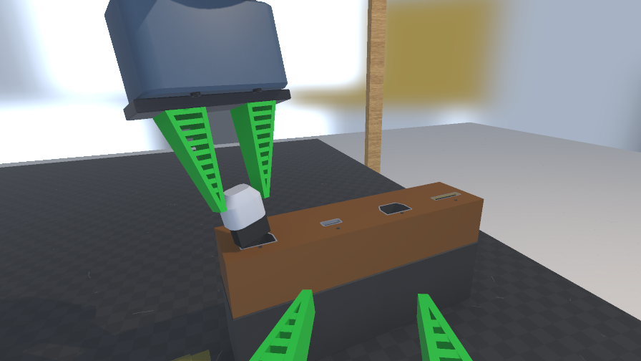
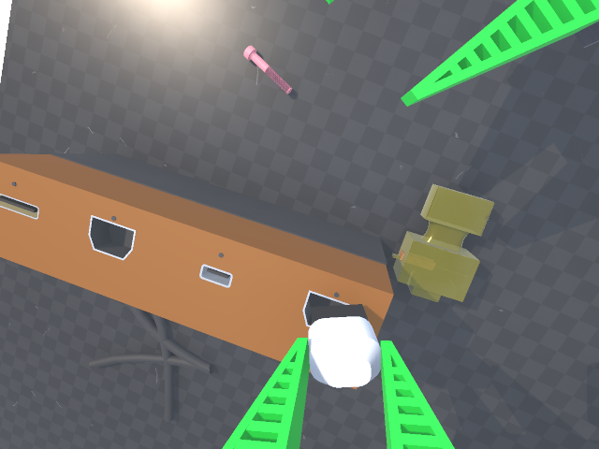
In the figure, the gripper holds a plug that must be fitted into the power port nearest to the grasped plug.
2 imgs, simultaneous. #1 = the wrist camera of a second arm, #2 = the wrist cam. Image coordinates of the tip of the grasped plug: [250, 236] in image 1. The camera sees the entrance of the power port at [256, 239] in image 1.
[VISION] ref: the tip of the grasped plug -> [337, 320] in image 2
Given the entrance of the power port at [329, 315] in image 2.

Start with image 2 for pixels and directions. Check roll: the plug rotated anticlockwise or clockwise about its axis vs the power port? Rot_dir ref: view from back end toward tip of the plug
Anticlockwise
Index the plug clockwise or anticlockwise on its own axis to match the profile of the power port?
Clockwise
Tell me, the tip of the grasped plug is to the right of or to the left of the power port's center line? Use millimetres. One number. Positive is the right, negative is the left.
3
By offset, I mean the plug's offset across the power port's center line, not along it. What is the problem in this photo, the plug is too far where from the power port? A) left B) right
B
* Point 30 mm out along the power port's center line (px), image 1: [251, 192]
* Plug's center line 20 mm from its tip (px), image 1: [241, 206]
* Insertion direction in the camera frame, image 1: [0.02, 0.95, 0.32]
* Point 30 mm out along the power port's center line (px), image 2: [321, 359]
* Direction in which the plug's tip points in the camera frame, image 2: [0.00, -0.23, 0.97]
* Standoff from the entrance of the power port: 4 mm
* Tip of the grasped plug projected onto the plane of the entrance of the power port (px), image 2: [337, 316]
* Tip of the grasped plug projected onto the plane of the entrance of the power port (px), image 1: [251, 241]
